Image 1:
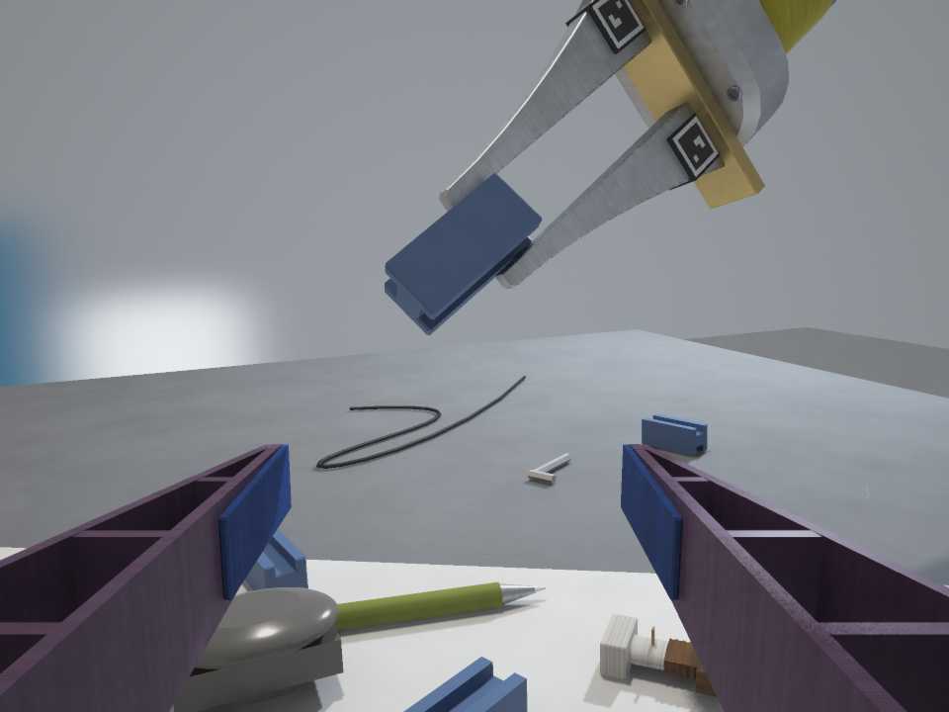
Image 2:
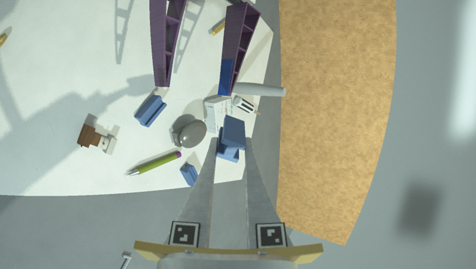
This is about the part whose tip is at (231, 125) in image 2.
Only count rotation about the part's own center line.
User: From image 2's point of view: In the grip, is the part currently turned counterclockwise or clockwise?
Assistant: clockwise
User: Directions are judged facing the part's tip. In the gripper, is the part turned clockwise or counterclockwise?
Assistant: counterclockwise
